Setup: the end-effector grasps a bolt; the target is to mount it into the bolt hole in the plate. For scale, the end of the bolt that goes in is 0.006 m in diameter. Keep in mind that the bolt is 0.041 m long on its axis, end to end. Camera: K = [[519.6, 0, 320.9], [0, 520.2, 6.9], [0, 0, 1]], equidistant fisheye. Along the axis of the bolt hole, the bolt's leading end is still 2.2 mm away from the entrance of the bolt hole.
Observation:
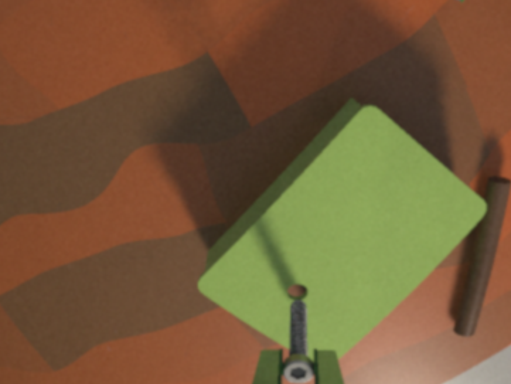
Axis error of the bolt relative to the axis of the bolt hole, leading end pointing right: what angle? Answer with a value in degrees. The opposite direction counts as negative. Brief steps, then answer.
Leading end at (298, 306)
30 mm back along its center line: (298, 352)
If it were straight, that would be at (307, 356)
The difference has a component of 8.5 px left
At about 3.22 px/mm, that's 8.5 / 3.22 = 2.6 mm
Its rear end leans asin(2.6 / 30) = 5° that way, so its leading end points right
Answer: 5

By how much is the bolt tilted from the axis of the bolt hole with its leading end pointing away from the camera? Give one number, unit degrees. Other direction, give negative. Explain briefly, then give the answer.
If it were straight, the bolt would be seen about 34° from end-on
It's seen about 31° from end-on
Its rear end leans 34 - 31 = 3° towards the camera, so its leading end points away from the camera
Answer: 3

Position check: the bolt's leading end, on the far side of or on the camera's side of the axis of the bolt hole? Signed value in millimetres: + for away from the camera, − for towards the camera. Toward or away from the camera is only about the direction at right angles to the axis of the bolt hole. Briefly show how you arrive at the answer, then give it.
Leading end at (298, 306), bolt hole at (297, 292)
Gap along the axis ≈ 2.2 mm
Pushed straight in, it lands at (298, 303)
Its miss has a component of 10.4 px away from the camera
Scale that way ≈ 2.19 px/mm
Offset = 10.4 / 2.19 = 4.7 mm
Answer: 4.7
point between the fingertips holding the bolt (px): (298, 355)
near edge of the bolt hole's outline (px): (296, 284)
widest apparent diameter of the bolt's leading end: 16 px
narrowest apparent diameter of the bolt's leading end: 13 px
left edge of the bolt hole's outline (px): (287, 294)
